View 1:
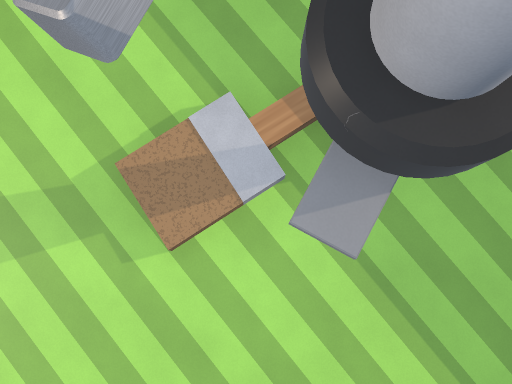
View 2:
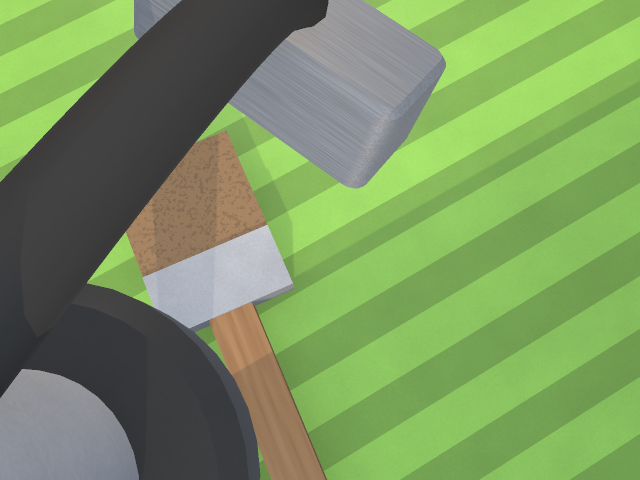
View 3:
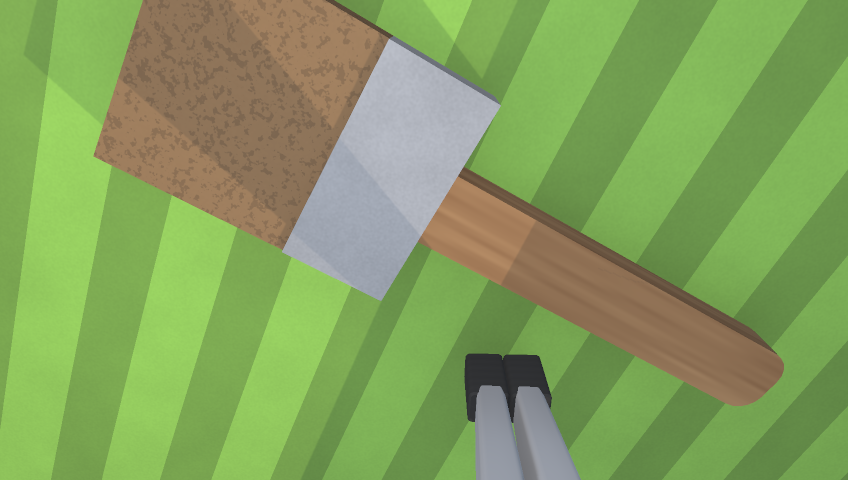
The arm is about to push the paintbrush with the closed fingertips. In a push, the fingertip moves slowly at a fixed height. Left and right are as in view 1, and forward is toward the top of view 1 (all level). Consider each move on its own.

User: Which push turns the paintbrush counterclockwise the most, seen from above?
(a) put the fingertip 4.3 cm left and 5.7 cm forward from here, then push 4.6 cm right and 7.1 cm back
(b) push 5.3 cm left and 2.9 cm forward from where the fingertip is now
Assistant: (b)

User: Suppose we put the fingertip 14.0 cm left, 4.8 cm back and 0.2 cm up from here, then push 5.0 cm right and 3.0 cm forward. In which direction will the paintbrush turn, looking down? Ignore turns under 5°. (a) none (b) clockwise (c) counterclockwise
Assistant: a

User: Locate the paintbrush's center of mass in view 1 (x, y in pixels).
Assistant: [250, 140]

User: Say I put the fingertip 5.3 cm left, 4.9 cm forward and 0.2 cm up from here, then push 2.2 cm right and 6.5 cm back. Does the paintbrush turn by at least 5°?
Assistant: Yes

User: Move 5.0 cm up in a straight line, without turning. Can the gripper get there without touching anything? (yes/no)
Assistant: yes

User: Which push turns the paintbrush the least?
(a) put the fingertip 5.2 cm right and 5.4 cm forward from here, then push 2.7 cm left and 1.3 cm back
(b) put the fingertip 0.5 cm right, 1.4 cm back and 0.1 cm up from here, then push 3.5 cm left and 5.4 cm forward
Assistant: (a)

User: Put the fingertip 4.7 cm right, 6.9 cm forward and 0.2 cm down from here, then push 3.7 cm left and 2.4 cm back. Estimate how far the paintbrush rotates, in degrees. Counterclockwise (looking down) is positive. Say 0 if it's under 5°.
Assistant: 0

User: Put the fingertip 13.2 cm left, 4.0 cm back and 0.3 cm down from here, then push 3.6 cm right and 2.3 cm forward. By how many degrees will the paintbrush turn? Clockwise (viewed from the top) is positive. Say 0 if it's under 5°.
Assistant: 0

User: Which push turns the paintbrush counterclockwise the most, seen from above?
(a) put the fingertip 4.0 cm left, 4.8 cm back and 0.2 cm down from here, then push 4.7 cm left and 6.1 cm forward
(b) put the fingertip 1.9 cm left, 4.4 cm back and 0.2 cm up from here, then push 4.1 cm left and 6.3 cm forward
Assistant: (b)

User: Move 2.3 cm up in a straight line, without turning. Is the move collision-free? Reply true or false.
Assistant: true
